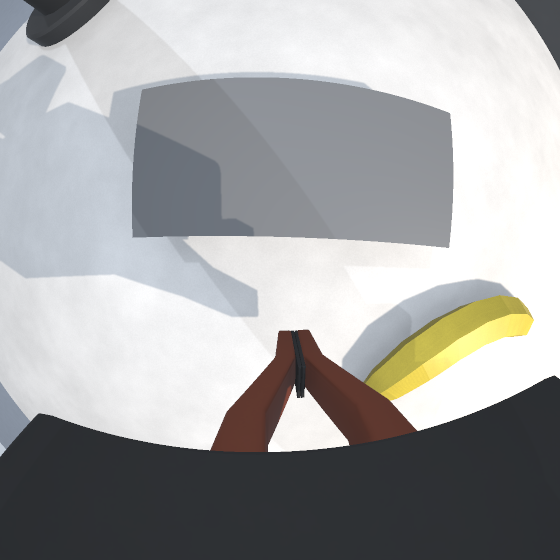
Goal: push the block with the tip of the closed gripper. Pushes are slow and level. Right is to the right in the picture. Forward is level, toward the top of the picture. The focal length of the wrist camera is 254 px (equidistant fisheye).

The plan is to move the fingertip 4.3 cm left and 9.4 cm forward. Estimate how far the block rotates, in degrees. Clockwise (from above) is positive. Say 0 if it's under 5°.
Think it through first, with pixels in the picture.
The push goes from [293, 344] to [190, 130].
In the picture, it goes mostly up.
The center of mass is at [300, 161].
The push's line passes left of the center of mass.
Pushing up, left of the center of mass, turns it clockwise.
Answer: 35
